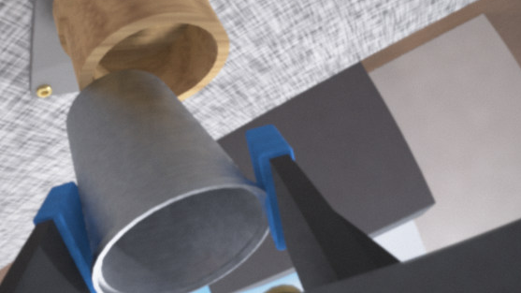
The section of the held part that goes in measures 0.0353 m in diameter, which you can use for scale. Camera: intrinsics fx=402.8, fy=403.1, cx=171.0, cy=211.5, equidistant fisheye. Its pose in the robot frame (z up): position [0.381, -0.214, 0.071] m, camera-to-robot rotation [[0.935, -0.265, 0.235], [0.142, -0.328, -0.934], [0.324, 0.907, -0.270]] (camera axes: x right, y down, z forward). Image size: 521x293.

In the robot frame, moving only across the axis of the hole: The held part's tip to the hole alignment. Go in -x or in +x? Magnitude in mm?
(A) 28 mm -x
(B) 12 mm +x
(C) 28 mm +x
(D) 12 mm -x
B
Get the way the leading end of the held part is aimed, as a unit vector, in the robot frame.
[-0.02, -0.32, -0.95]
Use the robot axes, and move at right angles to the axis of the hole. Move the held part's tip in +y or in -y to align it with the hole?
+y
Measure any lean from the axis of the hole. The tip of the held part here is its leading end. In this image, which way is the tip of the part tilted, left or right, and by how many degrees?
Left, 6 degrees
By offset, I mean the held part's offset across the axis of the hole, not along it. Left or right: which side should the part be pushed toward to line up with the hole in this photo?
right
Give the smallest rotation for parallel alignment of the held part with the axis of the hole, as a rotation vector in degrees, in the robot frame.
[19, -1, 0]
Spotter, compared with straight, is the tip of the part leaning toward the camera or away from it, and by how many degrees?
Away from the camera, 18°
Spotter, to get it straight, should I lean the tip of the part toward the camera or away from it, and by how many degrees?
Toward the camera, 18°
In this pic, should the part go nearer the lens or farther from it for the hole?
Nearer
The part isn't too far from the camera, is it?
Yes, it is.
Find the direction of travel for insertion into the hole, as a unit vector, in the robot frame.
[0.00, 0.00, -1.00]
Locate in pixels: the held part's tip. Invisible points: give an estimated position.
(120, 117)
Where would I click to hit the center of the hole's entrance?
(156, 70)
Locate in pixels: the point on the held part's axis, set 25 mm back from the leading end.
(147, 171)
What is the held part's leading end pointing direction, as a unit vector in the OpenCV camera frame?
[-0.38, -0.74, 0.55]
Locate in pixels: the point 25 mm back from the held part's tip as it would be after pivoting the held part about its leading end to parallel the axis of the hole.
(144, 187)
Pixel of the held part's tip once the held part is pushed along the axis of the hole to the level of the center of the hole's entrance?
(115, 102)
